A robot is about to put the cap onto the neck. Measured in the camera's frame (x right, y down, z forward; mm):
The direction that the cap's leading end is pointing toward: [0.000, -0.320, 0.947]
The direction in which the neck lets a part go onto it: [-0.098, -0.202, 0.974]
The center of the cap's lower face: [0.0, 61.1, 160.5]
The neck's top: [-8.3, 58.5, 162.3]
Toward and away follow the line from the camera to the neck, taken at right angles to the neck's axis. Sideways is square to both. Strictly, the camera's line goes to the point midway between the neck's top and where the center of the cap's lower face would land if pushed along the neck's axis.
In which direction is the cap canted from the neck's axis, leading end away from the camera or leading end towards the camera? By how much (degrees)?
6° towards

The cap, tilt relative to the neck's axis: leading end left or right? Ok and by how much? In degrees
6° right

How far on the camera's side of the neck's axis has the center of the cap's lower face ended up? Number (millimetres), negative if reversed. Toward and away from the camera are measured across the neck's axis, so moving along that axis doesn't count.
-3.1

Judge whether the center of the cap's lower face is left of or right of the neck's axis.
Right
